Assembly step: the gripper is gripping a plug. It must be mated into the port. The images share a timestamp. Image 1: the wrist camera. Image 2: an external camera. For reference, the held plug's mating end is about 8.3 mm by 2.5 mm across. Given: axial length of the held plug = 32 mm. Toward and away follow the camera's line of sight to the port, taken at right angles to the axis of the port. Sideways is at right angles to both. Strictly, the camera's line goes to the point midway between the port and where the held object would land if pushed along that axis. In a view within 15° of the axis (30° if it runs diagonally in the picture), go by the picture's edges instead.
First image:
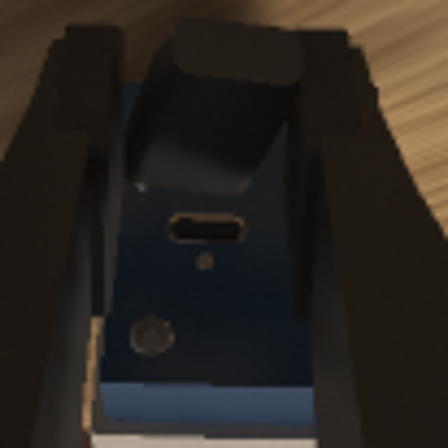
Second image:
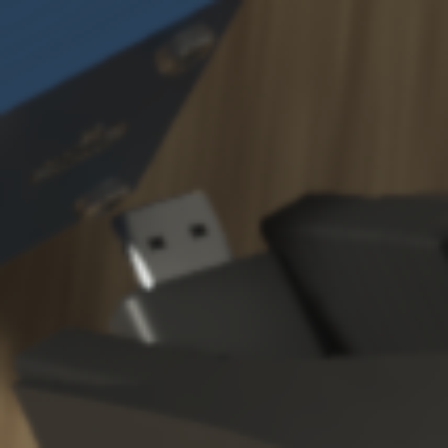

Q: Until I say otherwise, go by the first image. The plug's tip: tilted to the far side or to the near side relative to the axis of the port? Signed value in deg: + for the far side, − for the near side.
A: 0.4

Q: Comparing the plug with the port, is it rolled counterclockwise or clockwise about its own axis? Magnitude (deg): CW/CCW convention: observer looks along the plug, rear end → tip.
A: 0.5 deg counterclockwise

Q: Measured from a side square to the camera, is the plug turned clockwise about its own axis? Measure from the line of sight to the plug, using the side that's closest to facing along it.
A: no

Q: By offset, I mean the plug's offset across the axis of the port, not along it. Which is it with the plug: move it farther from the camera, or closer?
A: Move it closer to the camera, 2.8 mm.

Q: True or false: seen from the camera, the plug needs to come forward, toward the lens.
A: True

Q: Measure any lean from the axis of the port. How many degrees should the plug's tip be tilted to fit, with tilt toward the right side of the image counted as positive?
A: 11.8°

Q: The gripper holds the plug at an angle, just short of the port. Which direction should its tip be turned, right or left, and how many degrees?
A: Right, 11.8 degrees
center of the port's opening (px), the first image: (206, 229)
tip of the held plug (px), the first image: (172, 187)
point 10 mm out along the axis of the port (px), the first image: (207, 194)
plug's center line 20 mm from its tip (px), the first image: (210, 109)
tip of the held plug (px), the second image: (156, 205)
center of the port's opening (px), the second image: (78, 152)
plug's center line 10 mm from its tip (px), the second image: (210, 319)
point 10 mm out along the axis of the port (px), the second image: (153, 256)
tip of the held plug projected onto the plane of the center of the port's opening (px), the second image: (111, 144)
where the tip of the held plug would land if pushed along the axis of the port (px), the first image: (172, 208)
